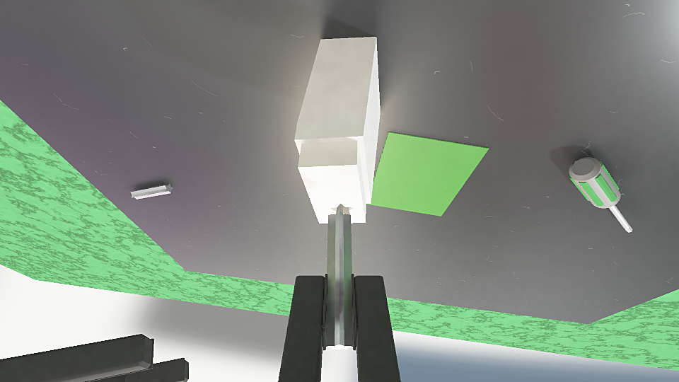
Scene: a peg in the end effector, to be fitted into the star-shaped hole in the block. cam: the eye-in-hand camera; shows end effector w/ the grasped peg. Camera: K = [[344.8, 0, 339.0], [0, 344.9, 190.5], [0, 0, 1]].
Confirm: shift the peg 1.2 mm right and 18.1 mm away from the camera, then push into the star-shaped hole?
Not yet. Tilt the peg's rear end 3° left, pivoting on its leading end. Turn it 8° counterclockwise, as seen from its rear end. Then make that move, and push it straight in.

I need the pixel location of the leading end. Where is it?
(339, 216)

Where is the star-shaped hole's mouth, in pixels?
(342, 210)

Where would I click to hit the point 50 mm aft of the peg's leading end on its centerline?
(339, 320)

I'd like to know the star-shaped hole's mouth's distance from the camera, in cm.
19.5 cm

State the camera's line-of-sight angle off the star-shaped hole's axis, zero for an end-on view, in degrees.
59°

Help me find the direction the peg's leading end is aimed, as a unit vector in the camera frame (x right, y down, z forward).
[0.00, -0.82, 0.57]

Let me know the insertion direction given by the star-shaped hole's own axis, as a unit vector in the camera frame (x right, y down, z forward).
[0.05, -0.83, 0.56]

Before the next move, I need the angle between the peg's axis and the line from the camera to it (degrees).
60°

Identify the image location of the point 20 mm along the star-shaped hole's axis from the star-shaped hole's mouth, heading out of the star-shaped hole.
(340, 242)

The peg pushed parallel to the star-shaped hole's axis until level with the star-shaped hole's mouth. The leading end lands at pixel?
(340, 192)
